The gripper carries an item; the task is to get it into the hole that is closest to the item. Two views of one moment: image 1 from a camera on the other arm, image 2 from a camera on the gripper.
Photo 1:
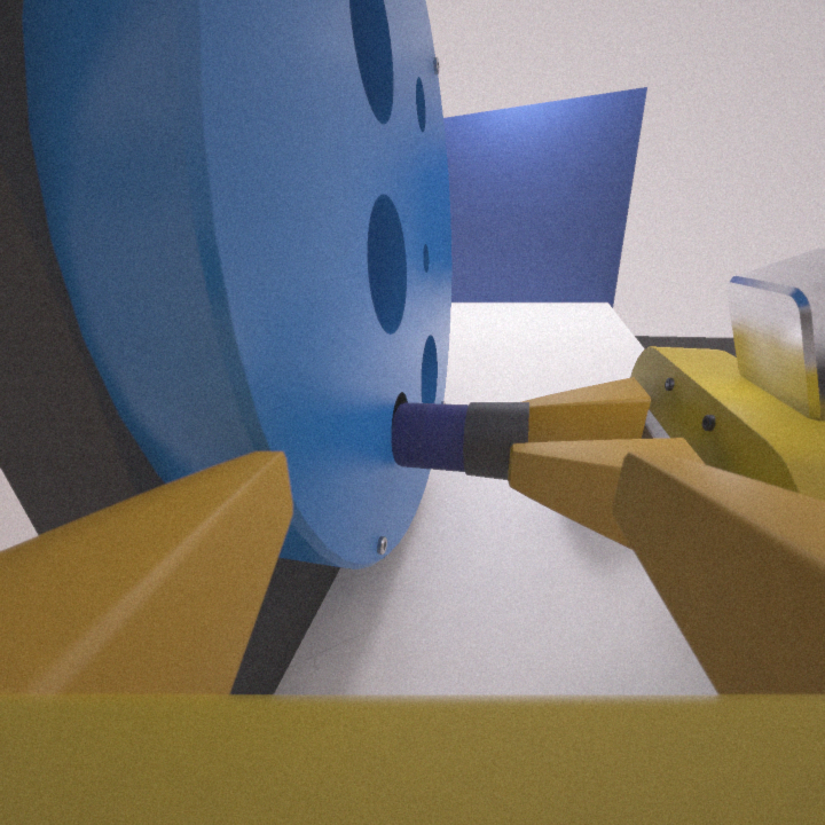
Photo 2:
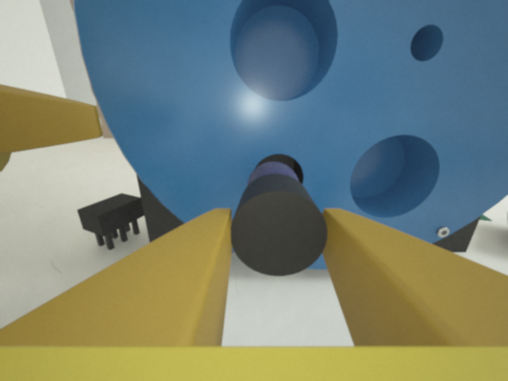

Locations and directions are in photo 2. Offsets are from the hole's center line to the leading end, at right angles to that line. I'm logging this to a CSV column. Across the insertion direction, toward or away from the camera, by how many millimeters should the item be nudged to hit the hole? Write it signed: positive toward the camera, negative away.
2.5
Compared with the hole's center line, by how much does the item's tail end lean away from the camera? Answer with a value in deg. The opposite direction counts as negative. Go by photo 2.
-3
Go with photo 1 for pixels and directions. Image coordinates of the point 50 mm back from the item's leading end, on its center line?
[522, 441]
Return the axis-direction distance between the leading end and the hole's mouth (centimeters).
0.09 cm
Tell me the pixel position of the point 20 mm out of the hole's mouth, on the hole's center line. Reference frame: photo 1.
[446, 427]
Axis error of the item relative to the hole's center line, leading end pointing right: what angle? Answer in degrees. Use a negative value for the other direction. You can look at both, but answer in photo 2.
2
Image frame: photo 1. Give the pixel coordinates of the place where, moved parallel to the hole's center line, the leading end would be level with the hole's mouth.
[399, 434]
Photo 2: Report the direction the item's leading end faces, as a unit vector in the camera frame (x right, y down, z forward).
[0.05, -0.32, 0.95]
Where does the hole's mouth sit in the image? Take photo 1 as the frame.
[400, 424]
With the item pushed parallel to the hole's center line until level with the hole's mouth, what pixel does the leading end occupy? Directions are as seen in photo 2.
[272, 185]
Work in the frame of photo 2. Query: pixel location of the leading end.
[272, 185]
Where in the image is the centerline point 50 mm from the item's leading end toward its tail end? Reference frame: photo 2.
[277, 233]
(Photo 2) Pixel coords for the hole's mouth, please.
[277, 179]
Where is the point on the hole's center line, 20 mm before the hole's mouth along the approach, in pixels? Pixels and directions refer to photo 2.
[282, 193]
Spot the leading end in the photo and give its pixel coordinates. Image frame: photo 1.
[401, 434]
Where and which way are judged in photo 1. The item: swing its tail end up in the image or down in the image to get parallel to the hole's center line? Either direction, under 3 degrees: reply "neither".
neither
